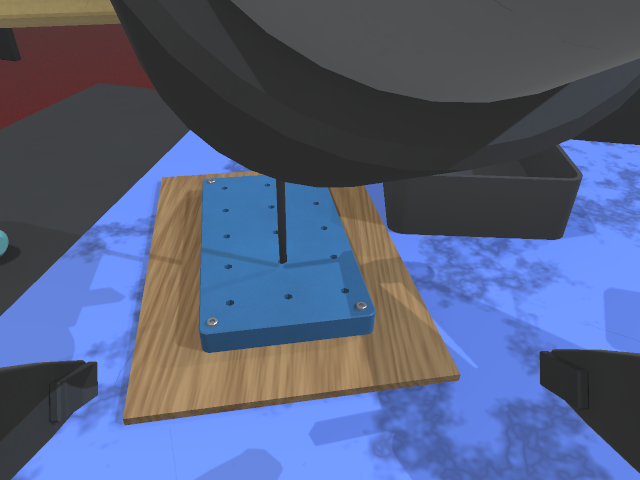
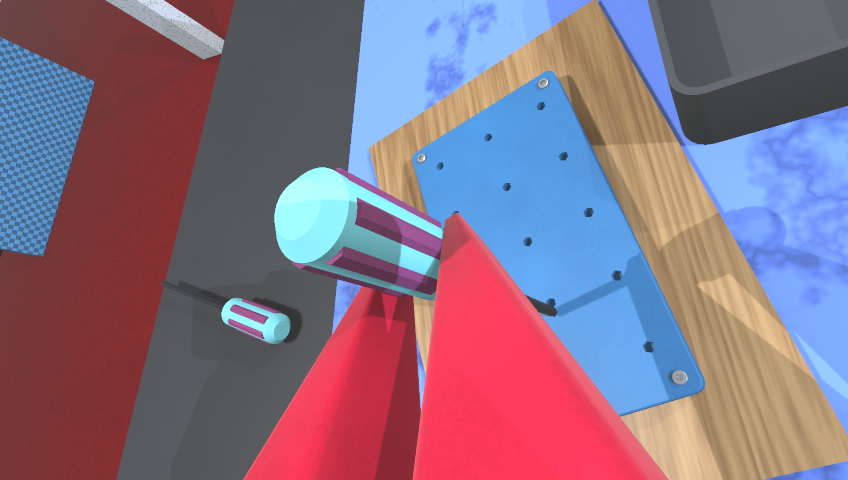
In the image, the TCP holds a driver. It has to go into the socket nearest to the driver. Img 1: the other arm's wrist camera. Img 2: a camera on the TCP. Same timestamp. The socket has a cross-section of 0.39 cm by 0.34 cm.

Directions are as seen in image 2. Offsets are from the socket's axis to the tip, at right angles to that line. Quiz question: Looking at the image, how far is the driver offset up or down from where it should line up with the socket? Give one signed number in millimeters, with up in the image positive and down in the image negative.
-3 mm
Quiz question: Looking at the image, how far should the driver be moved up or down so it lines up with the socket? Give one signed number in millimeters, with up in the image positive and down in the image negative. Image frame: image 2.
+3 mm
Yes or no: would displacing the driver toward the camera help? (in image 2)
No
